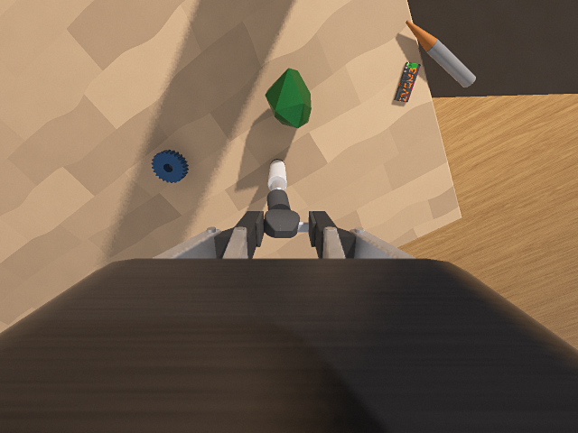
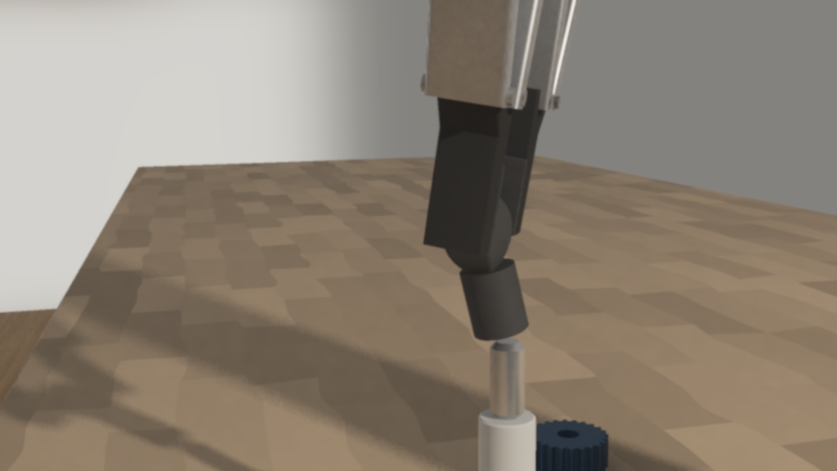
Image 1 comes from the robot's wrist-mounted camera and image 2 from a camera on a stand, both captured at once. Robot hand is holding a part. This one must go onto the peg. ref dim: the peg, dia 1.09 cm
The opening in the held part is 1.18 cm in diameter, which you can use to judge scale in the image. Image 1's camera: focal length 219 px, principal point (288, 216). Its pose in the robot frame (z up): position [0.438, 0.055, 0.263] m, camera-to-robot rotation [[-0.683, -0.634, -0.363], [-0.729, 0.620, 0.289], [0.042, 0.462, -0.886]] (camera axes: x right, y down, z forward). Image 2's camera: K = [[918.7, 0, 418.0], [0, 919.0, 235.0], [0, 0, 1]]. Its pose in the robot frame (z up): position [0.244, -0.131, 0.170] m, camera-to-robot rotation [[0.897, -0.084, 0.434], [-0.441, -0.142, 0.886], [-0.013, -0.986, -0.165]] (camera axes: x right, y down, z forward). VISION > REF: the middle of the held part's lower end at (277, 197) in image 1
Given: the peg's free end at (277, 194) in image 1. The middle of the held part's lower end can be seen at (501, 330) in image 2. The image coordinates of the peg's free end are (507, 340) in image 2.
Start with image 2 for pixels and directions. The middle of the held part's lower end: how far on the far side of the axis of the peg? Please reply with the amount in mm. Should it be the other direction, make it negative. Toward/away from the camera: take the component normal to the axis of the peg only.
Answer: 0.4
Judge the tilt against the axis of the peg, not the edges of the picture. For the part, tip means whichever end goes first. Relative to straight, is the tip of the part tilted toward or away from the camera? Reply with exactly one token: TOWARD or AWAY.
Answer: AWAY
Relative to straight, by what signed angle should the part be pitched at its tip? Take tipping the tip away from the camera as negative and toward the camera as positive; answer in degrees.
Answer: +3°
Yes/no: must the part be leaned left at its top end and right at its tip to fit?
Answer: no
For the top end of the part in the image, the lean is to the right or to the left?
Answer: left
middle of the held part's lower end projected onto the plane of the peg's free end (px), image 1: (277, 196)
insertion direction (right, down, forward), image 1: [-0.04, -0.46, 0.89]
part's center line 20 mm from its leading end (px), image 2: (487, 269)
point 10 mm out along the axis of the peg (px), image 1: (277, 198)
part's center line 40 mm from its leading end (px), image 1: (282, 230)
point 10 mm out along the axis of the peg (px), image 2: (507, 309)
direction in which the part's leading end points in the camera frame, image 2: [0.24, 0.95, 0.19]
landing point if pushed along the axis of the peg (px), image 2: (501, 340)
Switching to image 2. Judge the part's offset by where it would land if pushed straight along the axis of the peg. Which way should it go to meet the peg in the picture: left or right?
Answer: Right
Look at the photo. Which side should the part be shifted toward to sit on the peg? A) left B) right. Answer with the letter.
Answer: B
